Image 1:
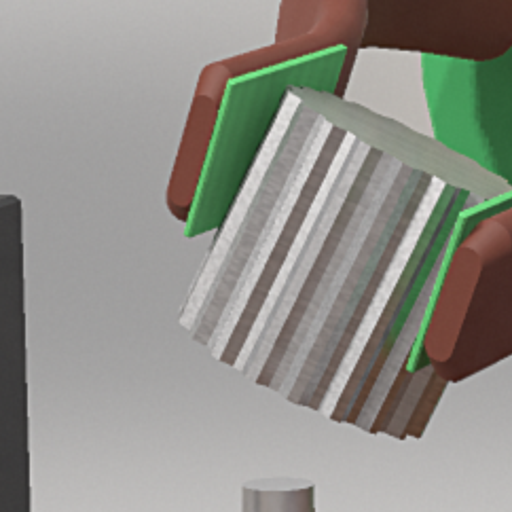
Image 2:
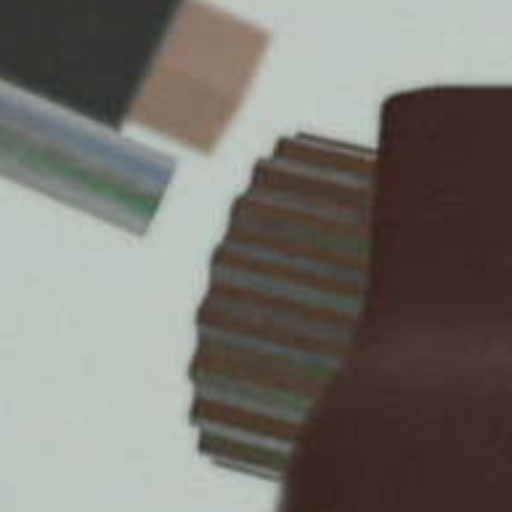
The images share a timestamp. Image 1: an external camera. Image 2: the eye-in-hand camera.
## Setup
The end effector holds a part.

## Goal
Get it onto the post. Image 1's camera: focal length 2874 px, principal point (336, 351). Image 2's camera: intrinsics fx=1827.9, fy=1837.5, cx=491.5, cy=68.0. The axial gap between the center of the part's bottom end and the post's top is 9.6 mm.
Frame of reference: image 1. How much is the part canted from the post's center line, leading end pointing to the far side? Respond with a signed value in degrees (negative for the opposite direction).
+5

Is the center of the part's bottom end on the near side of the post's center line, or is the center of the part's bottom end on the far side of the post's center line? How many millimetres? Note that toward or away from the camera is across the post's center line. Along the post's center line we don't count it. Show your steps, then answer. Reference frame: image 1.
Image 1: leading end at (301, 372), post at (278, 484)
Image 2: leading end at (261, 297), post at (161, 199)
Let g be the gap along the axis, d the offset away from image 1's camera, and s the offset to the right in image 1
s ≈ 2.3 mm
In image 1 it looks 10.1 mm out along the axis: 0.98 g + 0.19 d = 10.1
In image 2 it looks 3.6 mm across the axis (down is positive): 0.98 d - 0.18 s = 3.6
Solving: g = 9.5 mm, d = 4.1 mm
So: 4.1 mm to the far side

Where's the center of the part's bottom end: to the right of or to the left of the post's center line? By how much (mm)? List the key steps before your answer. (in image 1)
Leading end at (301, 372), post at (278, 484)
Gap along the axis ≈ 9.6 mm
Pushed straight on, it lands at (302, 475)
Its miss has a component of 24.7 px right
Scale that way ≈ 10.95 px/mm
Offset = 24.7 / 10.95 = 2.3 mm
So: 2.3 mm right

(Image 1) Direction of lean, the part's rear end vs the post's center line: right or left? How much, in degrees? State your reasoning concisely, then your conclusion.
Leading end at (301, 372)
20 mm back along its center line: (396, 178)
If it were straight, that would be at (297, 154)
The difference has a component of 98.7 px right
At about 11.06 px/mm, that's 98.7 / 11.06 = 8.9 mm
Its rear end leans asin(8.9 / 20) = 26° that way, so its leading end points left
So: 26° right

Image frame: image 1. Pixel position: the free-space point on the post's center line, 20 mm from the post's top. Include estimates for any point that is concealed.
(274, 264)

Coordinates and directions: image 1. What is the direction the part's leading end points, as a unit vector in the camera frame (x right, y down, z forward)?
[-0.43, 0.88, 0.20]

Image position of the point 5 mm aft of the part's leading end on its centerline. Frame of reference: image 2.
(324, 312)

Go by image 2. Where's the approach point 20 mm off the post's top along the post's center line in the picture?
(401, 304)

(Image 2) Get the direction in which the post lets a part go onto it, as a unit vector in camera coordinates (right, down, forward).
[-0.89, -0.41, -0.17]

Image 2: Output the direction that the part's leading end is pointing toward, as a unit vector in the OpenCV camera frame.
[-0.95, -0.20, 0.24]

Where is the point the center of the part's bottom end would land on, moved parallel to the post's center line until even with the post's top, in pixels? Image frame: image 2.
(142, 245)
